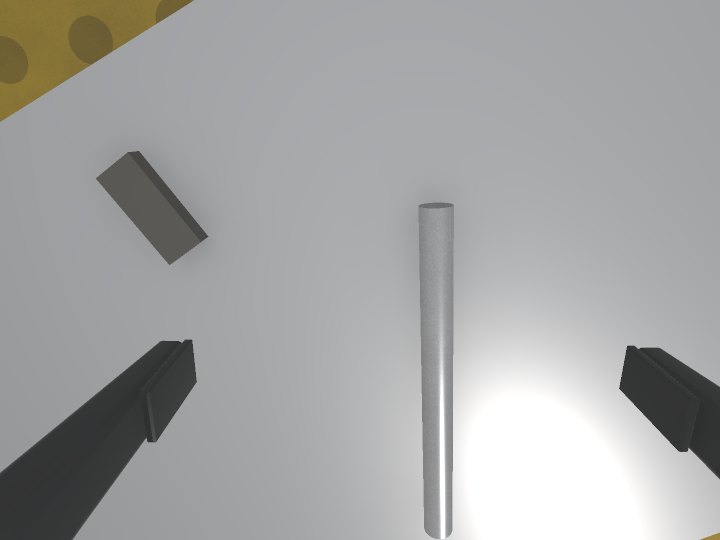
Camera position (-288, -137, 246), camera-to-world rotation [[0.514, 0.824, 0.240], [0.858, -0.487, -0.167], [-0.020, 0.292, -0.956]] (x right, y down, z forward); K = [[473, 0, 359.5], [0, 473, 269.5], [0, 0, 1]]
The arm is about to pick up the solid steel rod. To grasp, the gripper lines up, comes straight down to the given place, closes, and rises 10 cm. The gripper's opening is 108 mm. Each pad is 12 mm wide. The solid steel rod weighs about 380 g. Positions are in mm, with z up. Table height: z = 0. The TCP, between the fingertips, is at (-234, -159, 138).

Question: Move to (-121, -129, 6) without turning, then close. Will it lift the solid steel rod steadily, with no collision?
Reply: No.

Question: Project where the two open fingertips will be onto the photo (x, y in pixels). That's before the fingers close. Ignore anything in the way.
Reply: (436, 381) and (628, 384)

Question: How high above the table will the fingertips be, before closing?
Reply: 6 mm

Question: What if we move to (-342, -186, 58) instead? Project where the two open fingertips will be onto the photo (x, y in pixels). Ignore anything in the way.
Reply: (40, 66) and (329, 67)

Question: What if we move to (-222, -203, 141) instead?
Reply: (86, 474) and (484, 481)
